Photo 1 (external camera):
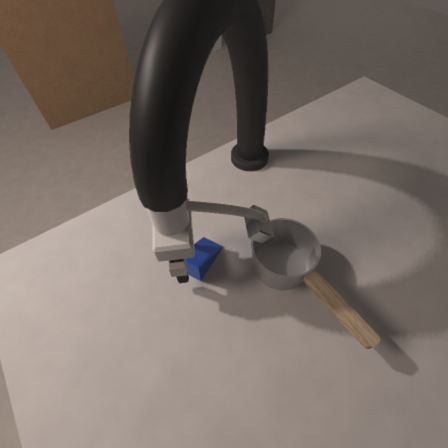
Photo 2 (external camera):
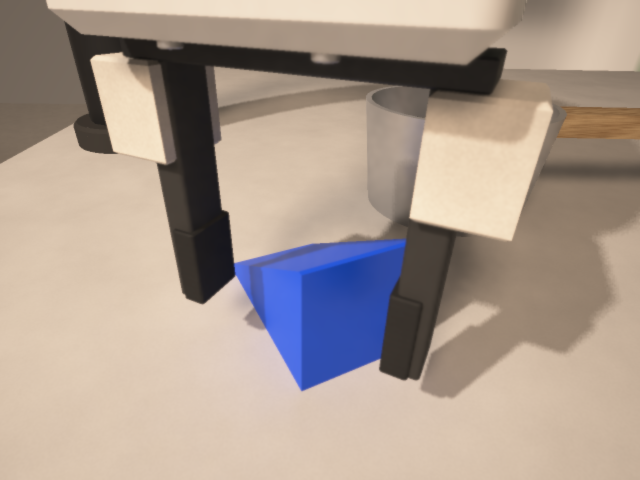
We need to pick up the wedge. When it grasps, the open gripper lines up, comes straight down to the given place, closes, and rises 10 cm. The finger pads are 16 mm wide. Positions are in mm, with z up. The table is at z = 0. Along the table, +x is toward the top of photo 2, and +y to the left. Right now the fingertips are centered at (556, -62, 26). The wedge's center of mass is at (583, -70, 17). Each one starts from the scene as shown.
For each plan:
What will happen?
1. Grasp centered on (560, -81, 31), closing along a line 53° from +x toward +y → A finger hits the wedge on the way in.
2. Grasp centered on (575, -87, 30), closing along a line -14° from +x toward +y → It slips out of the fingers as they lift.
